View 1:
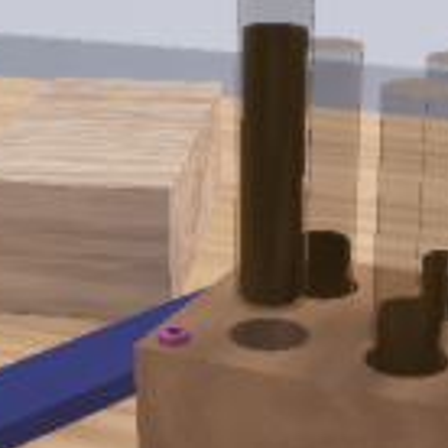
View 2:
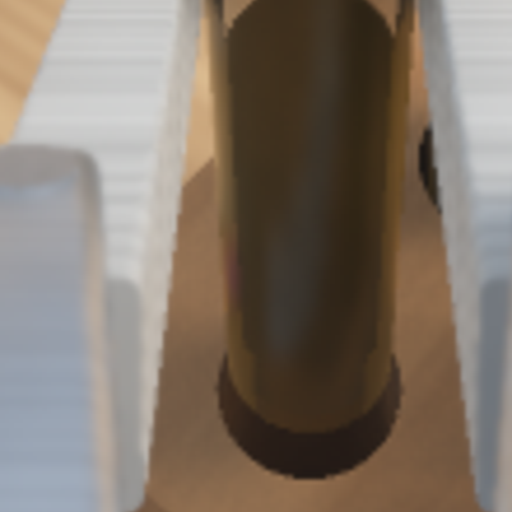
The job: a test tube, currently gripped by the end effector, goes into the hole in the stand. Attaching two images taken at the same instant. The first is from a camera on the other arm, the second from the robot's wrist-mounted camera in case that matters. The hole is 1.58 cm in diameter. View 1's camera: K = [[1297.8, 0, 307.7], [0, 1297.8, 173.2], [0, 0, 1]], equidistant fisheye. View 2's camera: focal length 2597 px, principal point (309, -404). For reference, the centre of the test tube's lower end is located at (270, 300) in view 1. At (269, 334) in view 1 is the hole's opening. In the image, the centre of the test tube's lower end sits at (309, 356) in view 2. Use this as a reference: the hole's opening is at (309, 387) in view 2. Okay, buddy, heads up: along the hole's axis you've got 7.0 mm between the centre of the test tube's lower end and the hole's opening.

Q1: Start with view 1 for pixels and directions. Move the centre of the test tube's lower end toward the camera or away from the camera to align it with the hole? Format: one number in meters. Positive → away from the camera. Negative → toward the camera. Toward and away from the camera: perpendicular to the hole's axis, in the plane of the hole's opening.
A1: 0.0000
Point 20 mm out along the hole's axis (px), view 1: (270, 235)
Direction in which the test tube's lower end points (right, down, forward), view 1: [-0.03, 0.96, 0.29]
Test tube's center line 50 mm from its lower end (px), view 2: (309, 70)
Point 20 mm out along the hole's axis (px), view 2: (309, 291)
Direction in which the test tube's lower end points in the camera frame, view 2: [0.00, 0.62, 0.78]
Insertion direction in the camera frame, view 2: [0.00, 0.62, 0.78]
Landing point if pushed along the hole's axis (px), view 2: (309, 388)
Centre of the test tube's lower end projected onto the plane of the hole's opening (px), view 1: (269, 334)
